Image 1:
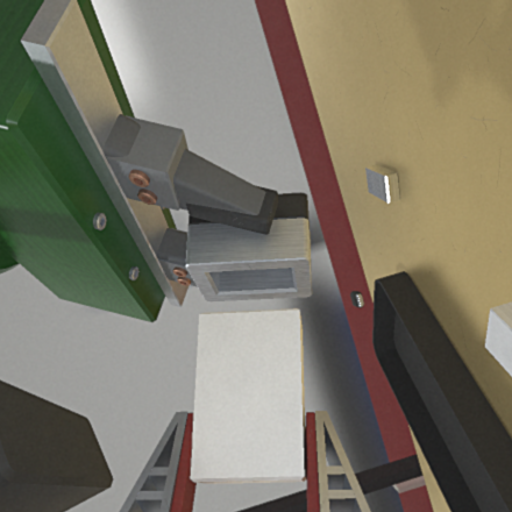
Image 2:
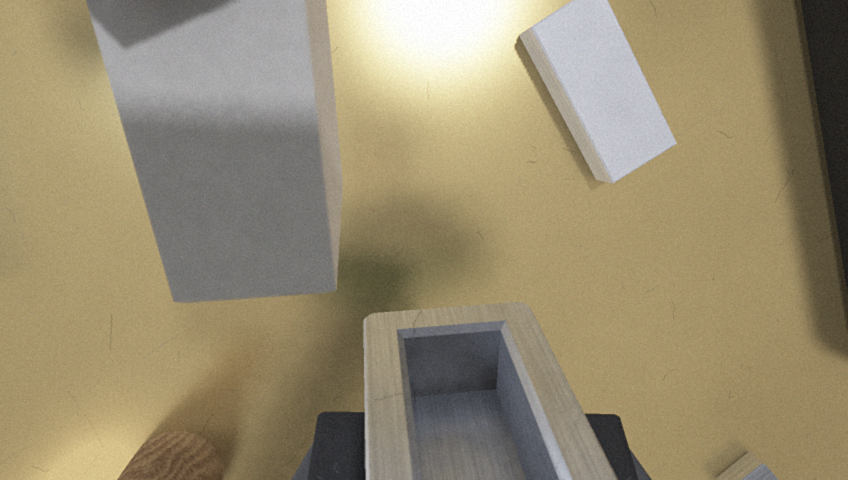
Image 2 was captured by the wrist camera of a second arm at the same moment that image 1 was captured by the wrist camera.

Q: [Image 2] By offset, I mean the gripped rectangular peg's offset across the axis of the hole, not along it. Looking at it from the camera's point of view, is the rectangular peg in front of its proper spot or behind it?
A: behind
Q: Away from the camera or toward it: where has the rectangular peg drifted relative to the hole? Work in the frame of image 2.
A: Away from it
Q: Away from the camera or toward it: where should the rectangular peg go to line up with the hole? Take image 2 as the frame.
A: Toward it
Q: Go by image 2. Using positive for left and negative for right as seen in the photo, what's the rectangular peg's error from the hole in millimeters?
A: +22 mm
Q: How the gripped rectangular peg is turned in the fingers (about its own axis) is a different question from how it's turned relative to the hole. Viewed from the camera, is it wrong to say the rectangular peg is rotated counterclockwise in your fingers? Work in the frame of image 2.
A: No
